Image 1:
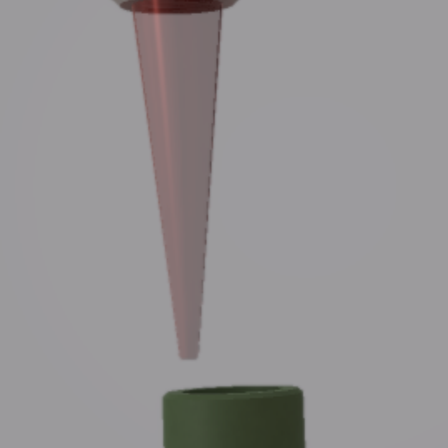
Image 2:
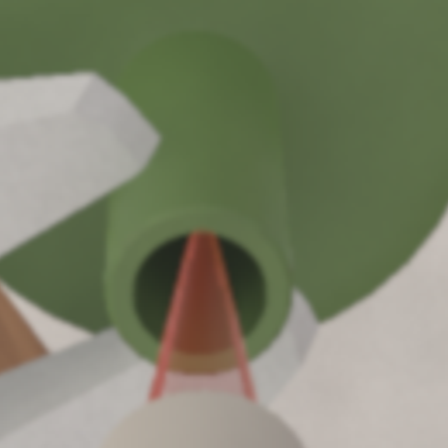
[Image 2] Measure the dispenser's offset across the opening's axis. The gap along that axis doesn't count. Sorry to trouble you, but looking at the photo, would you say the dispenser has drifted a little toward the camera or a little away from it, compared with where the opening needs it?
toward

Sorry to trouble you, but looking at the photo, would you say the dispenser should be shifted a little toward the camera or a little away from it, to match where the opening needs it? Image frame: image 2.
away

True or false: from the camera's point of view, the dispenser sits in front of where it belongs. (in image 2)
True
